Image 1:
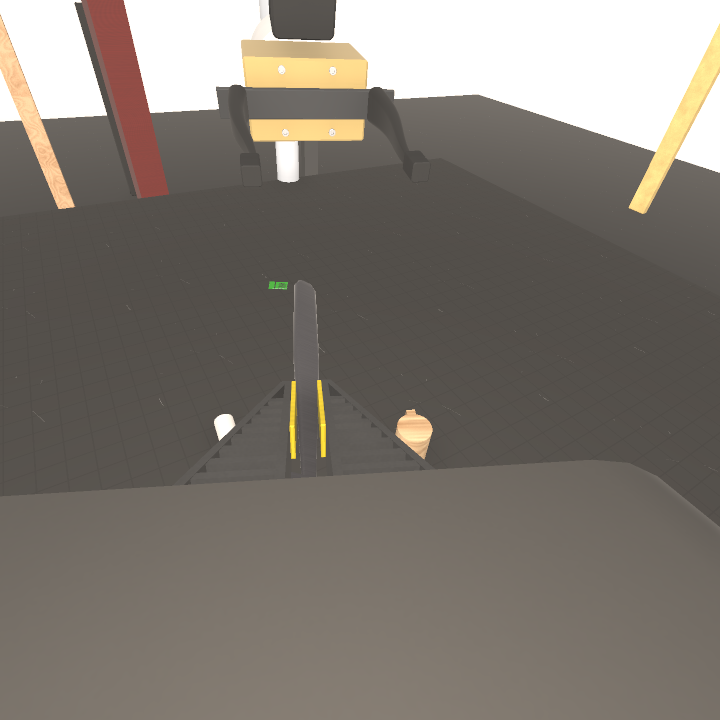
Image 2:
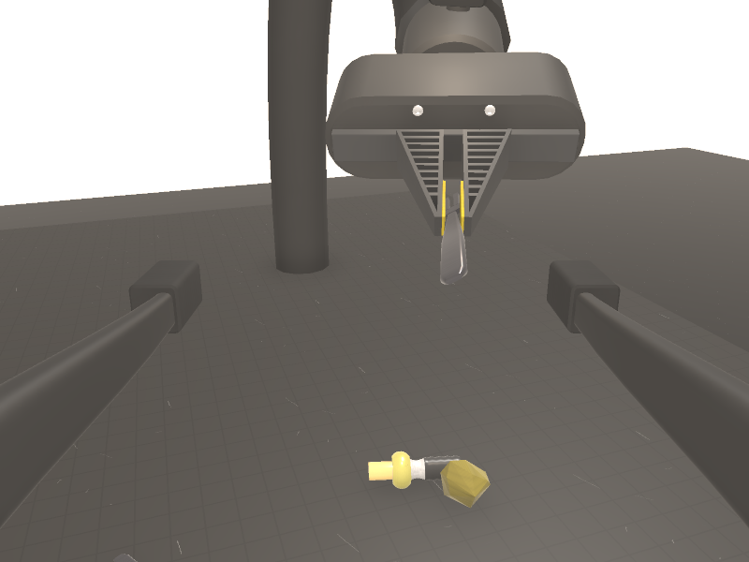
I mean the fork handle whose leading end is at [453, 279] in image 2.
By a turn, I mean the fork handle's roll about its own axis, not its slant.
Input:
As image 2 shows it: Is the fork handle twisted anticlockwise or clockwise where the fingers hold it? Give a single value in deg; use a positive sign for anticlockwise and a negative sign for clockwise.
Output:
29
